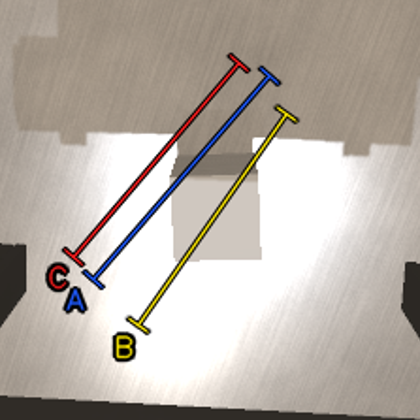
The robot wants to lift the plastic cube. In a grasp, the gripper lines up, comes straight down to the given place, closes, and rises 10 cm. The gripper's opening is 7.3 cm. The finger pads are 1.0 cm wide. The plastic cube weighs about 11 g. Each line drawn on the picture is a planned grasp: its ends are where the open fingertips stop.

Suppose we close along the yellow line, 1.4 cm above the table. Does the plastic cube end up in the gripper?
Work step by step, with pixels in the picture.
Open fingertips: (138, 325) and (286, 114)
Way in: clear.
The fingers overlap it by 0.9 cm from their tips.
Width at the pads: 3.1 cm
Once gripped, the pads press on it head-on.
Weight: about 11 g
Center of mass: (216, 204), 0.1 cm horizontally from the middle of where it's gripped
The pads can hold that.
Answer: Yes.
